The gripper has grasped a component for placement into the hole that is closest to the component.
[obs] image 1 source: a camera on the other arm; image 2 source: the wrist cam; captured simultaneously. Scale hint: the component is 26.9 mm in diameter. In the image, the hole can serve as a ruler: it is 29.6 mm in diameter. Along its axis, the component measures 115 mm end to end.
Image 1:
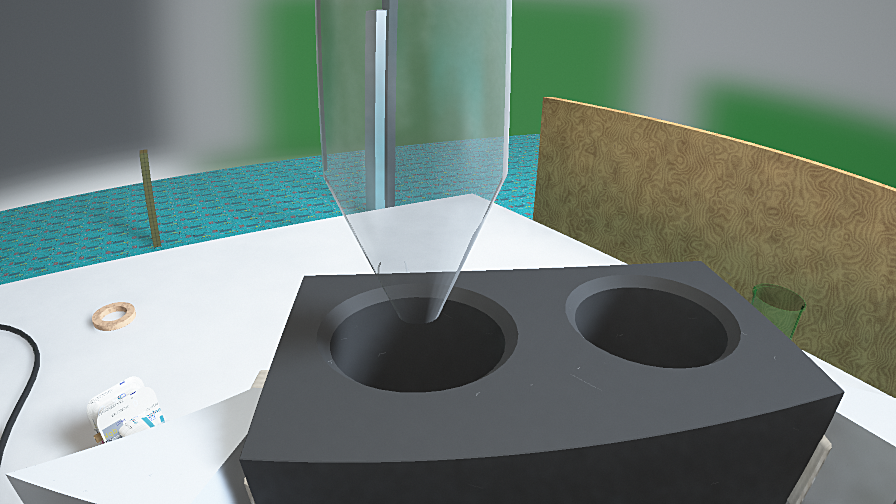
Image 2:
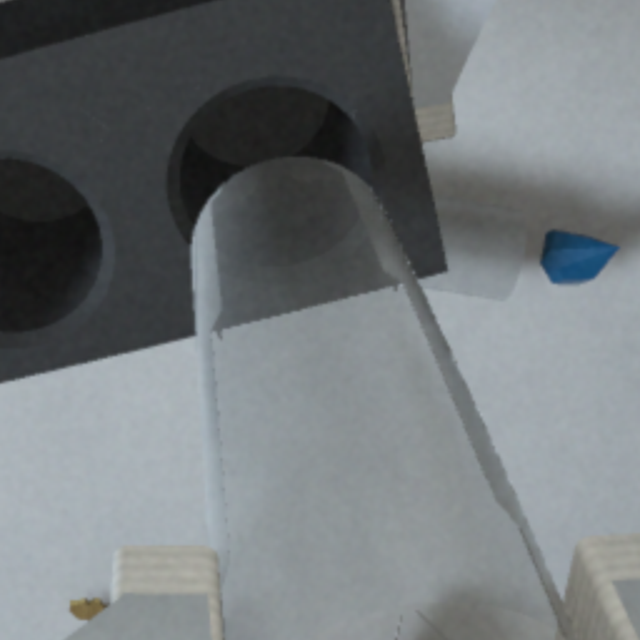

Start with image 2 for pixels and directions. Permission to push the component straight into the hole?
Yes. It's lined up and straight, so guide it straight in.

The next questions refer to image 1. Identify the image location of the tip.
(418,313)

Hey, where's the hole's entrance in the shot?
(417,328)

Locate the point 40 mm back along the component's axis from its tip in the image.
(413,61)

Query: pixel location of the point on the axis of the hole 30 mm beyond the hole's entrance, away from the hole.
(413,150)

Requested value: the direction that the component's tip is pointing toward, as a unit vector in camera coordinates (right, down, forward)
[0.00, 0.92, 0.38]

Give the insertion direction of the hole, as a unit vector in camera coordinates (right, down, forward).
[0.00, 0.92, 0.38]

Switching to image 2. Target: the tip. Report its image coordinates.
(277,191)

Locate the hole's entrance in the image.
(277,182)

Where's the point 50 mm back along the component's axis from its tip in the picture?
(315,339)

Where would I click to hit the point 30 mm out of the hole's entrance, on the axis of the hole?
(296,259)

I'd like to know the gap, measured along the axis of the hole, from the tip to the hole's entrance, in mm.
2.8 mm

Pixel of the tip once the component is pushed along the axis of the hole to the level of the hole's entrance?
(275,185)

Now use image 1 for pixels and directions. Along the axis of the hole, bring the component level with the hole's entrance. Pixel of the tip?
(419,327)
